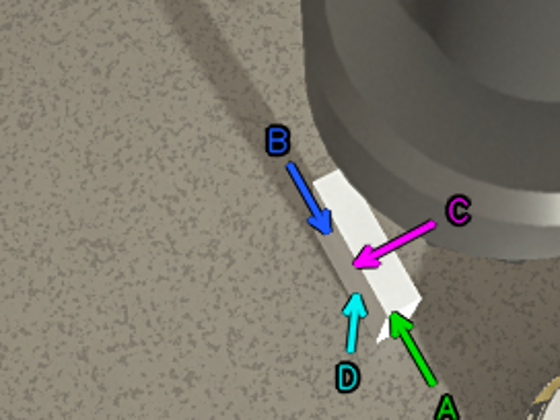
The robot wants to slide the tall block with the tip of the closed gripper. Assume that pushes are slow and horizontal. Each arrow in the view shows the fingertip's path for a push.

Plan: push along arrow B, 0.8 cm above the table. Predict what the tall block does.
It slides along with almost no turn.
